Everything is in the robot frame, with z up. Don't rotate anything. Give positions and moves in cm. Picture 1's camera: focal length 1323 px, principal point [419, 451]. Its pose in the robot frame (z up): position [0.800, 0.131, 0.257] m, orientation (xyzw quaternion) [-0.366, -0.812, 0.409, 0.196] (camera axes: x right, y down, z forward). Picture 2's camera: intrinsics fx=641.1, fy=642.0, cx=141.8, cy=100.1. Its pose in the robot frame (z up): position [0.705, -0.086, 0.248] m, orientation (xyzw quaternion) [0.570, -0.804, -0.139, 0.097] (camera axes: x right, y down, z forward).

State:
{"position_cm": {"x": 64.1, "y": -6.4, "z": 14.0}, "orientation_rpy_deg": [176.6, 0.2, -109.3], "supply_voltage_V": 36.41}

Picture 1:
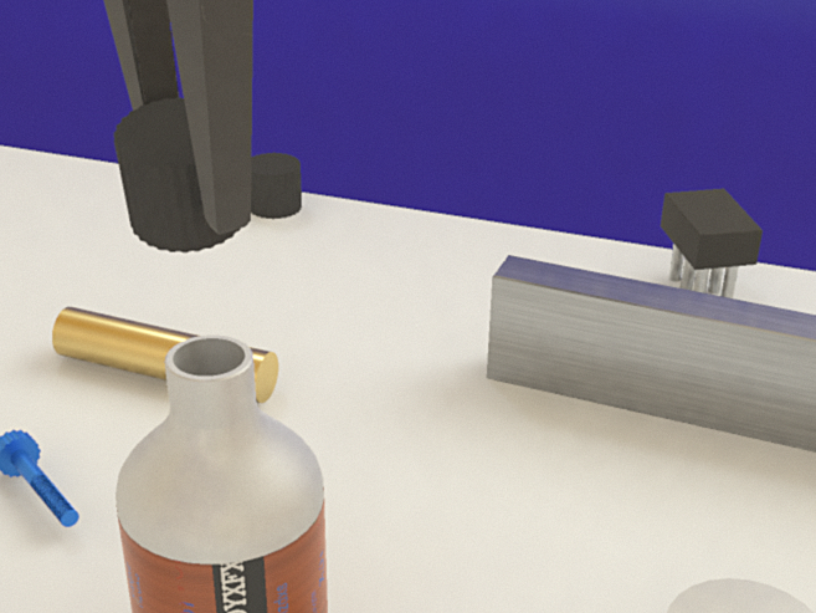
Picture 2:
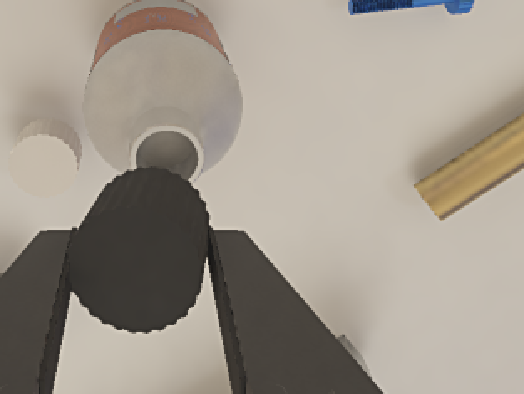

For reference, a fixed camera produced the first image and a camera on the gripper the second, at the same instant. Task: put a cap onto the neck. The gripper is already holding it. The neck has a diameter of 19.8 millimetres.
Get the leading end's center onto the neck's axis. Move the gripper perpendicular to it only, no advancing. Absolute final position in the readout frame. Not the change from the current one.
{"x": 63.6, "y": -6.7, "z": 14.0}
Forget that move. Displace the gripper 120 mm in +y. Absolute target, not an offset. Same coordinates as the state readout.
{"x": 64.1, "y": 5.6, "z": 14.0}
